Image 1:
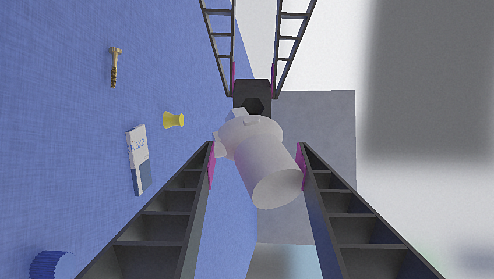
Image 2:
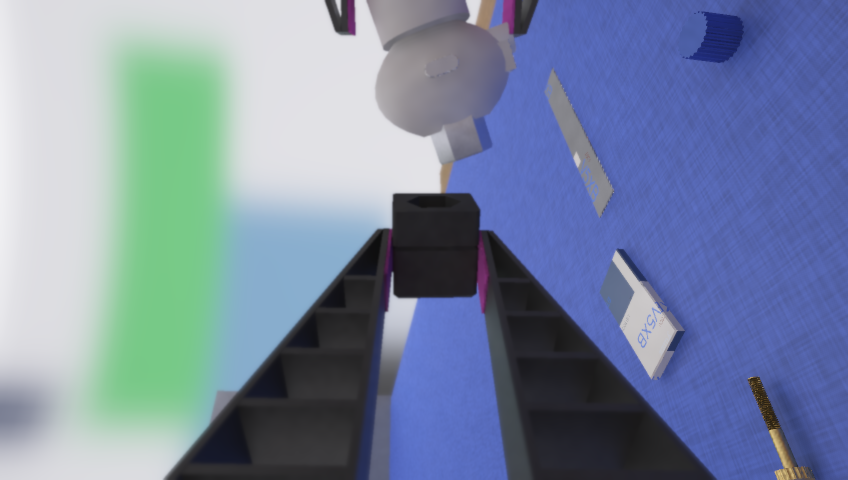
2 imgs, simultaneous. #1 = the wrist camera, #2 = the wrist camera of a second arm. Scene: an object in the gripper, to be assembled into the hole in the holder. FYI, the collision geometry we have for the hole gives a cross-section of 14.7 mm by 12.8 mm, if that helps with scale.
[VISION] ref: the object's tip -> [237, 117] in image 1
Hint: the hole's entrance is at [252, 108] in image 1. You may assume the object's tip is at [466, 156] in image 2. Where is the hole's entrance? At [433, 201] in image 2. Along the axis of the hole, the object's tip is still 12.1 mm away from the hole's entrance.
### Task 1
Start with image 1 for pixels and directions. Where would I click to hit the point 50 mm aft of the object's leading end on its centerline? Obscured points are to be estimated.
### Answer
[273, 180]
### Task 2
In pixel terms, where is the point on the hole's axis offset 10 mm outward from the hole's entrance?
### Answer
[252, 115]
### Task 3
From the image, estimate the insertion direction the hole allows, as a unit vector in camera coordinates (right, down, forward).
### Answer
[0.01, -0.50, 0.87]
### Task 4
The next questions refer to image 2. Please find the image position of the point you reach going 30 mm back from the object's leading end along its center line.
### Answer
[428, 40]
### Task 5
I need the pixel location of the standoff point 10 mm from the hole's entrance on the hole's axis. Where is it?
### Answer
[434, 164]
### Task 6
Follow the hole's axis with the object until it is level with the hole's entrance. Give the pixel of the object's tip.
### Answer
[465, 201]
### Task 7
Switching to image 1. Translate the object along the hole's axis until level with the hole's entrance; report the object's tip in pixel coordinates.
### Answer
[237, 108]
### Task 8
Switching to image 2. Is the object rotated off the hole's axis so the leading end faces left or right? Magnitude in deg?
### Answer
Right, 20.2°
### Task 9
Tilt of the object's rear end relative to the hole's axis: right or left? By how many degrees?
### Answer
Left, 20.2°
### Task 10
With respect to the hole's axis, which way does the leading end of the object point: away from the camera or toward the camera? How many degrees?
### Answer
Toward, 5.8°
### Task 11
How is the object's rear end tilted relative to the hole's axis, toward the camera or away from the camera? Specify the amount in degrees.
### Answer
Away, 5.8°
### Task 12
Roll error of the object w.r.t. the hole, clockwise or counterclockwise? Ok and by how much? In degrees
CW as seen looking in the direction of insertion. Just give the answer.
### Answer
Clockwise, 0.9°
